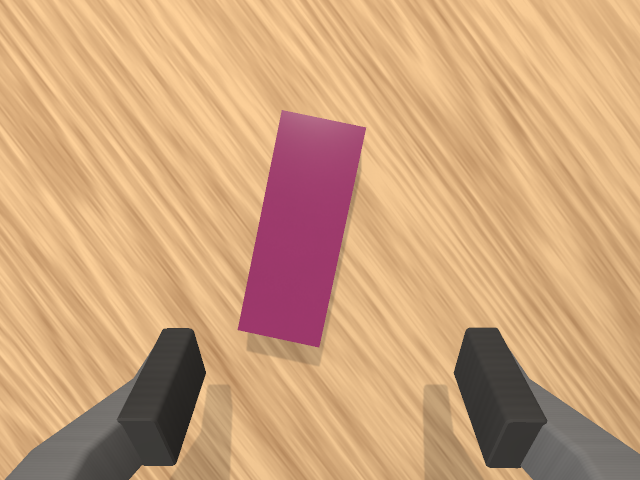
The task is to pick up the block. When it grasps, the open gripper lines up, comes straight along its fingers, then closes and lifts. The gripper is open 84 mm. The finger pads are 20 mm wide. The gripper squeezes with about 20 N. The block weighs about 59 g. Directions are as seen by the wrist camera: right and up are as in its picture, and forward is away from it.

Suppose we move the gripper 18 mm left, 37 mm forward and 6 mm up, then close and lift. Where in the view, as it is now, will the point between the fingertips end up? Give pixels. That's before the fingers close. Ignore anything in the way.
(285, 310)

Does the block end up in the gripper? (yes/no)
yes
